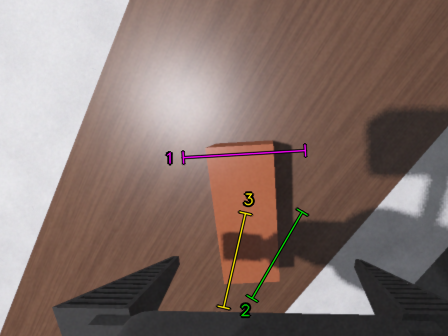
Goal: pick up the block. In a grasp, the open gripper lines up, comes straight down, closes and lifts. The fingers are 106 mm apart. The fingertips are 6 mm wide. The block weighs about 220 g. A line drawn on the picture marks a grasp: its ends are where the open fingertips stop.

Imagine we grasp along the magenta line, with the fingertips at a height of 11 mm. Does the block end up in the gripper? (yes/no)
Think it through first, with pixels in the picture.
Open fingertips: (183, 157) and (305, 150)
Way in: clear.
The fingers overlap it by 29 mm from their tips.
Width at the pads: 50 mm
Once gripped, the pads press on it head-on.
Weight: about 220 g
Center of mass: (248, 212), 51 mm horizontally from the middle of where it's gripped
The pads can hold that.
Answer: yes
